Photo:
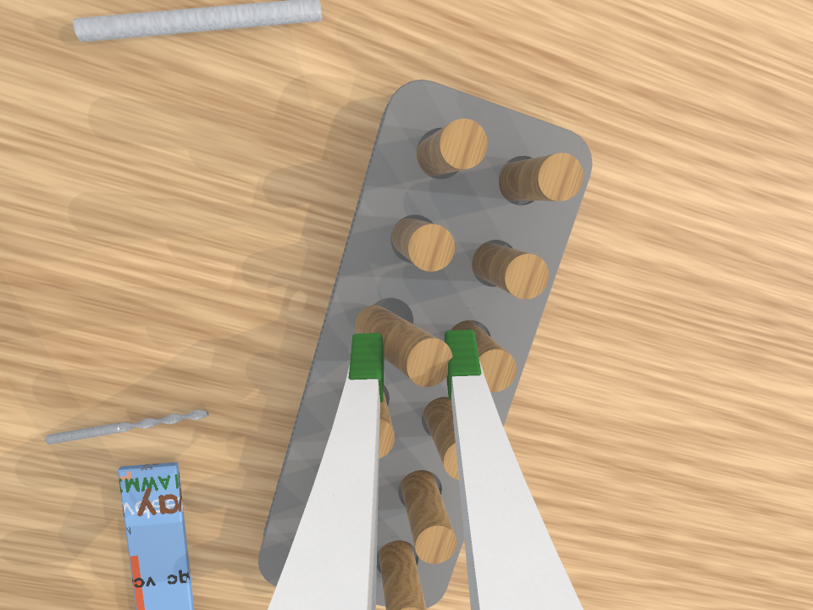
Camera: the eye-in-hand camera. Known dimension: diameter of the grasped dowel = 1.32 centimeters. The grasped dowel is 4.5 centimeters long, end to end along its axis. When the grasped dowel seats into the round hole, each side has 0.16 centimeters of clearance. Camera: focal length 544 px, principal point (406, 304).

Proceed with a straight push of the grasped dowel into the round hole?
Not yet. Swing the grasped dowel's tail end 15 deg to the left, pivoting on its leading end. Move the grasped dowel 5.9 mm to the right. Then push it straight in.
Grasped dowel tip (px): (373, 324)
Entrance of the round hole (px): (390, 321)
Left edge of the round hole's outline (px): (366, 321)
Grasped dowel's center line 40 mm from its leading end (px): (421, 357)
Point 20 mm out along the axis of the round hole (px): (396, 335)
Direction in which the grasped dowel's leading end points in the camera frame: [-0.38, -0.19, 0.91]
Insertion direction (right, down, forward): [-0.13, -0.19, 0.97]
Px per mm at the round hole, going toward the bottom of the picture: 2.8
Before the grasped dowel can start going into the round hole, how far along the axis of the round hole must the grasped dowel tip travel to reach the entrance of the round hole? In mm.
Hard to tell when looking along the axis: probably 0 to 11 mm. A side view would settle it.
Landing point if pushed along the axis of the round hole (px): (373, 322)
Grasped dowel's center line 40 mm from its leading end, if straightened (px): (384, 358)
